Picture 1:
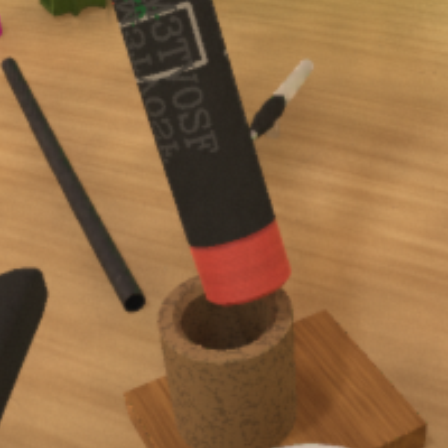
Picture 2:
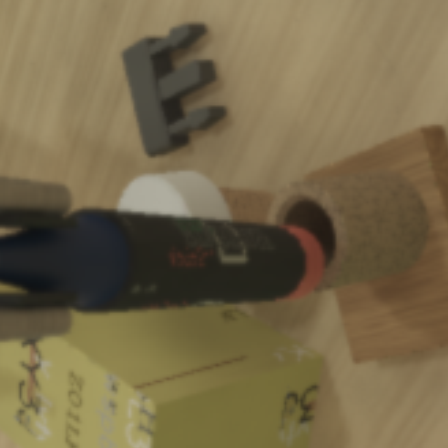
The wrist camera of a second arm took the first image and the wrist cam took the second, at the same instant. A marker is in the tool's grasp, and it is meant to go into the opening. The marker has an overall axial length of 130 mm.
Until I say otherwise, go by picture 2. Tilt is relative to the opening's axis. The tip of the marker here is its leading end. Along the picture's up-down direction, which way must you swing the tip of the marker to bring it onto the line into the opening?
Upward
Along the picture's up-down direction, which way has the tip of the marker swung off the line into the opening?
Downward
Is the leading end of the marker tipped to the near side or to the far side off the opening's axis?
far side
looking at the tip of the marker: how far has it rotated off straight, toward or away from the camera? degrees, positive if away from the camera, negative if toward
+25°
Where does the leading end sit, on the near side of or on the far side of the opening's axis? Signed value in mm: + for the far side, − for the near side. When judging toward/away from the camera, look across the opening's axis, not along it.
0.9
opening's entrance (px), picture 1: x=224, y=312
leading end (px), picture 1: x=250, y=287
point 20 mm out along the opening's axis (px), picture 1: x=217, y=236
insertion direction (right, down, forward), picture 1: [-0.04, 0.71, 0.70]
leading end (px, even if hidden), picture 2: x=291, y=263
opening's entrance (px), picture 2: x=304, y=237
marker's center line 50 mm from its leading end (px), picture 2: x=199, y=262
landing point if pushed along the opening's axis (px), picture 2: x=306, y=260
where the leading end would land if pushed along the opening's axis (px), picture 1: x=251, y=306
